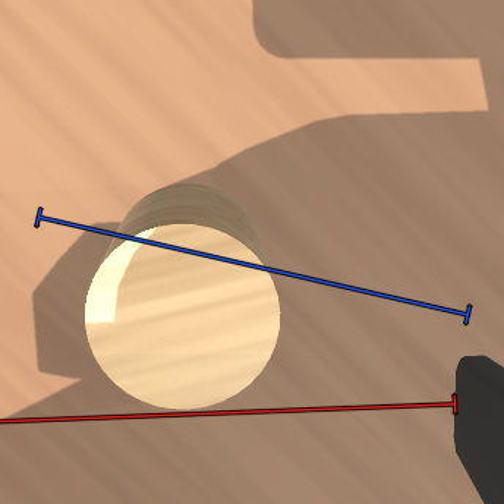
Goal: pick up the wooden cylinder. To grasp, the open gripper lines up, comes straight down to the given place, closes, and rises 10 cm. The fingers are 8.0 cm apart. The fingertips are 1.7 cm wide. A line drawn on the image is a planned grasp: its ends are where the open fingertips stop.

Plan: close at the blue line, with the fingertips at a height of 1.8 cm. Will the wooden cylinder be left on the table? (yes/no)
no
